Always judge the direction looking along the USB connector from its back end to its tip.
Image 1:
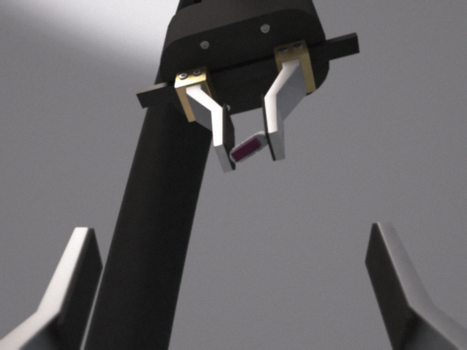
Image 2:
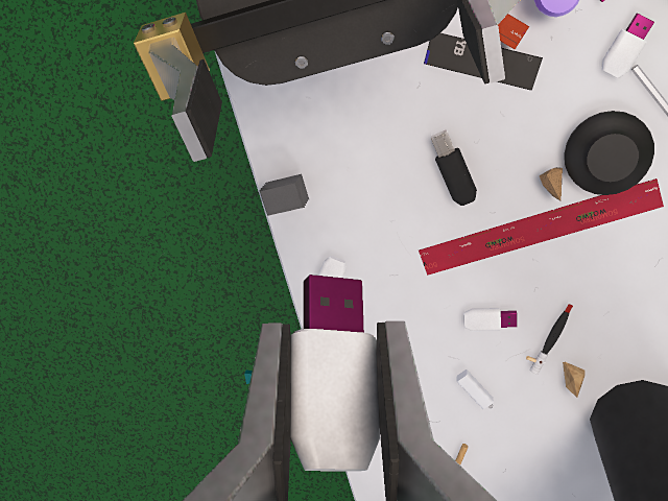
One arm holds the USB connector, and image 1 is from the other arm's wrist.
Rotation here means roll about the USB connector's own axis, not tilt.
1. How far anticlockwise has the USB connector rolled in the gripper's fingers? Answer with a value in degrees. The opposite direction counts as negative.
-20
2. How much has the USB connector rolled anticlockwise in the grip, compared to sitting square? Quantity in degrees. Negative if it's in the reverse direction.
-20
